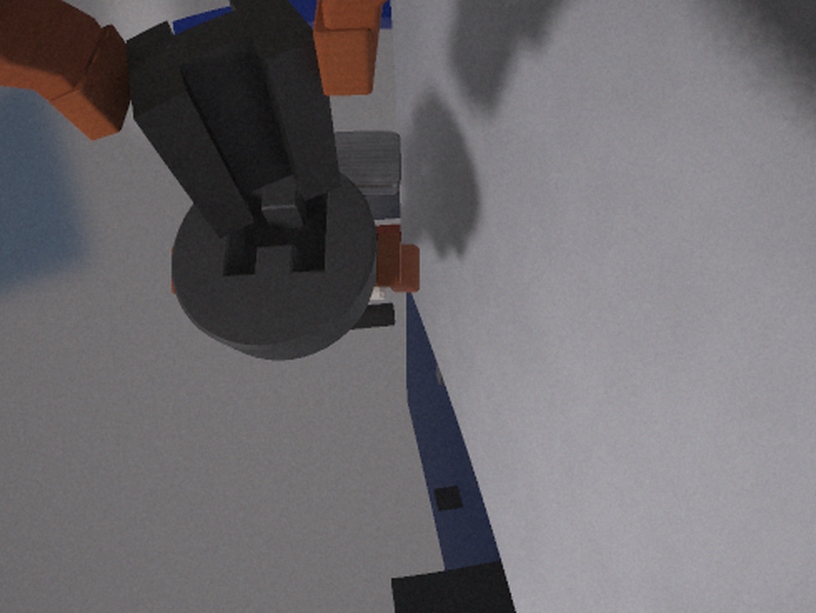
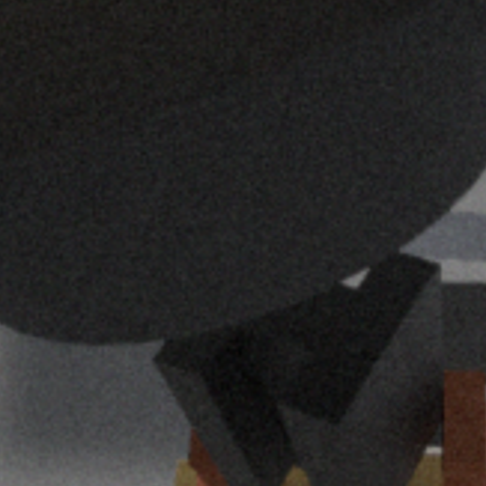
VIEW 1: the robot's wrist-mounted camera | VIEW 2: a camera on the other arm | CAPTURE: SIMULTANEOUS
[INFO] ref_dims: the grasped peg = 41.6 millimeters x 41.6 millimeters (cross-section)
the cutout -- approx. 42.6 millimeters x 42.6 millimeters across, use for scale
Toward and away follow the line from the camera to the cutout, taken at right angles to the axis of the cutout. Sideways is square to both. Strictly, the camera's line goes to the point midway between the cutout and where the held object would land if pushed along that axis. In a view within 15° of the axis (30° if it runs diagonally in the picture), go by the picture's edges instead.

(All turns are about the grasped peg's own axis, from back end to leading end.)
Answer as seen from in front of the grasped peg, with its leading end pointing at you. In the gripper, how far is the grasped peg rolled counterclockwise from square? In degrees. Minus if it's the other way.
-24.2
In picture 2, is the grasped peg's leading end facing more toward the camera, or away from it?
Toward
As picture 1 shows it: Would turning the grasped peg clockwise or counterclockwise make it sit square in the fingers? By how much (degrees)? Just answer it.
Clockwise, 24.2°
